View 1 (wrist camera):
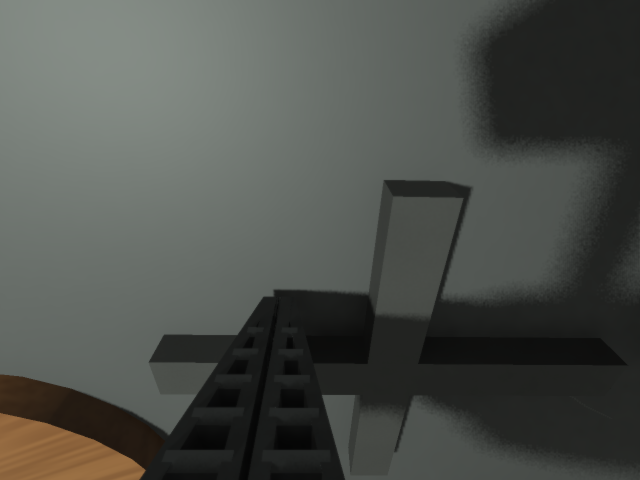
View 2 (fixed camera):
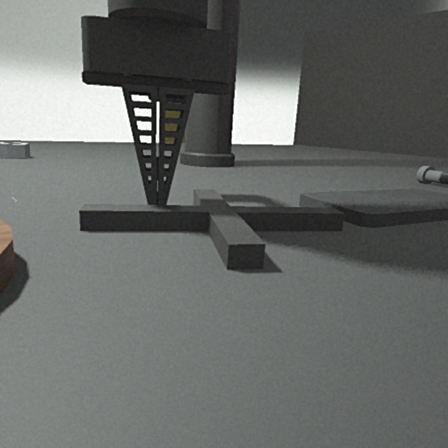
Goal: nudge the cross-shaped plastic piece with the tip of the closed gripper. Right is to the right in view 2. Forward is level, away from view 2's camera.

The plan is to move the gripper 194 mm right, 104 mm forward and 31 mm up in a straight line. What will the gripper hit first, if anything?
The cross-shaped plastic piece
